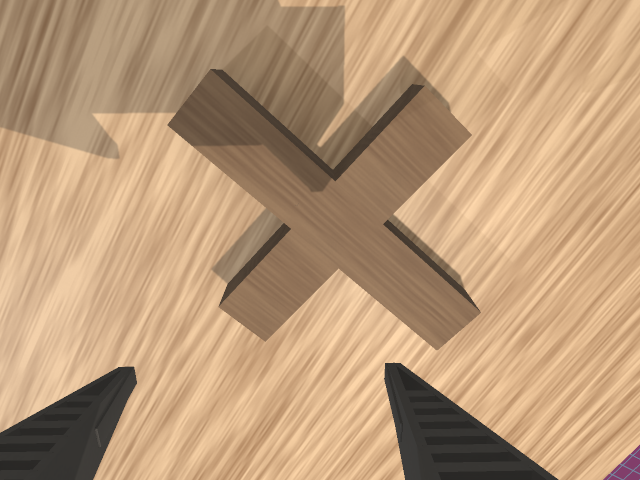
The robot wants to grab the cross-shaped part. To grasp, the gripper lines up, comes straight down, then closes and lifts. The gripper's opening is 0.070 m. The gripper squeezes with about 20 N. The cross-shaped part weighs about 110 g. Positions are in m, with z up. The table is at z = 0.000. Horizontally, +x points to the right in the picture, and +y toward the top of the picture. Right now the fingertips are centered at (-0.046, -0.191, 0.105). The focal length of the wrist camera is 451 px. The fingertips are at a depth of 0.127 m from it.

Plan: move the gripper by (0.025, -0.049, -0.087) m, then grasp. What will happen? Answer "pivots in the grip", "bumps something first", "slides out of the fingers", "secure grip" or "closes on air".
closes on air

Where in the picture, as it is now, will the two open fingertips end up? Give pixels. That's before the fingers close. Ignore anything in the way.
(264, 346) and (403, 344)

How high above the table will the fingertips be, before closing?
0.018 m

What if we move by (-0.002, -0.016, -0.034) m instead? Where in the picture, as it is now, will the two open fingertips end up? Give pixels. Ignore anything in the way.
(171, 352) and (363, 349)

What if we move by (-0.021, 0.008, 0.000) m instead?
(53, 351) and (309, 348)

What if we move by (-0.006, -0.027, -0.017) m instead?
(147, 410) and (354, 407)

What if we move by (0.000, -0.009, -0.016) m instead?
(158, 366) and (375, 363)

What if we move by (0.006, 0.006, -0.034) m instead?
(185, 298) and (386, 295)

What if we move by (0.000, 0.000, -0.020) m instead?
(158, 335) and (375, 333)

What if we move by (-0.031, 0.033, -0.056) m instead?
(94, 205) and (283, 203)
